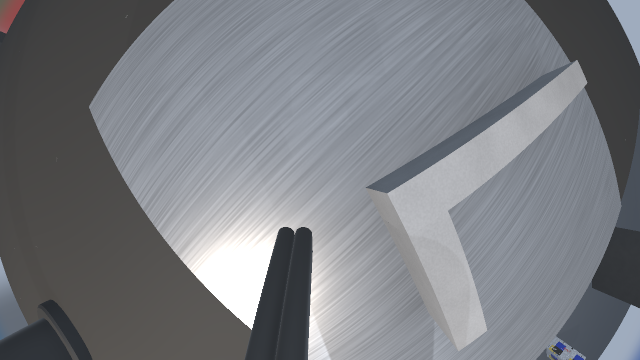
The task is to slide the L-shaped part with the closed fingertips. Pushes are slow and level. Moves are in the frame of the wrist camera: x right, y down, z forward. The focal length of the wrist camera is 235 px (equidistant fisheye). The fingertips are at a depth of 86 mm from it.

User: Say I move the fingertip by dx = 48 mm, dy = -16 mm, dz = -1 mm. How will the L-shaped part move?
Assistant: It slides along with almost no turn.

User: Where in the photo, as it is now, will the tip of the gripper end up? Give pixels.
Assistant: (420, 197)

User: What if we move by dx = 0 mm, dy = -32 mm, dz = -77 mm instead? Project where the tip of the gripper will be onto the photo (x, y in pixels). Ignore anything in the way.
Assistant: (163, 22)

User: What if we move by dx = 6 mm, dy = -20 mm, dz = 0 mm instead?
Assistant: (311, 188)

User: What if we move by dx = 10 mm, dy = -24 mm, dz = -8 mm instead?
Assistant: (322, 178)
